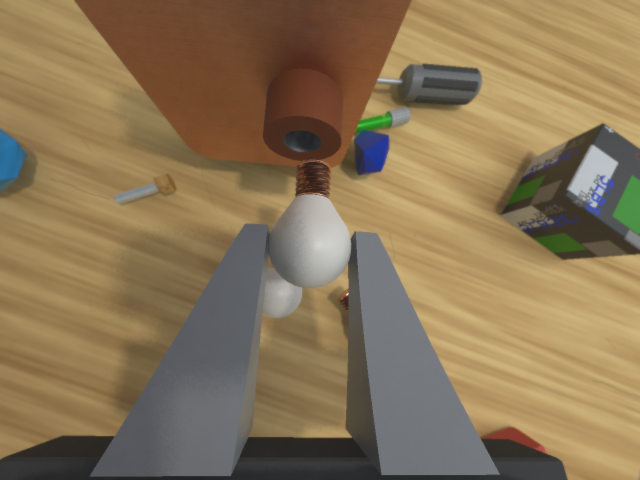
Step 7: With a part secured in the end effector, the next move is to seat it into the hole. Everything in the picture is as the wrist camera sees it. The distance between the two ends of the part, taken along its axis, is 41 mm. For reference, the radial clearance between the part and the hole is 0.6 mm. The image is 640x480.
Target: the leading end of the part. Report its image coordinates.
(313, 167)
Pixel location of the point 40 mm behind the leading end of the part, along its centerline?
(307, 285)
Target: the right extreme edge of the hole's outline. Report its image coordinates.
(321, 143)
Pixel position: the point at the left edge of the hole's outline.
(283, 140)
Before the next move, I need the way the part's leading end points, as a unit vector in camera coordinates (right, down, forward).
[0.05, -0.99, 0.15]
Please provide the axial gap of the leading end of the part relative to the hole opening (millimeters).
9 mm
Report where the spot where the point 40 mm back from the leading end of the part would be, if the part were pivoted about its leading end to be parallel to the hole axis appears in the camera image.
(306, 285)
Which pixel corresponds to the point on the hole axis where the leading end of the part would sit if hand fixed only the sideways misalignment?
(300, 166)
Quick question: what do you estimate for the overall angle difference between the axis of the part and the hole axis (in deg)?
0°
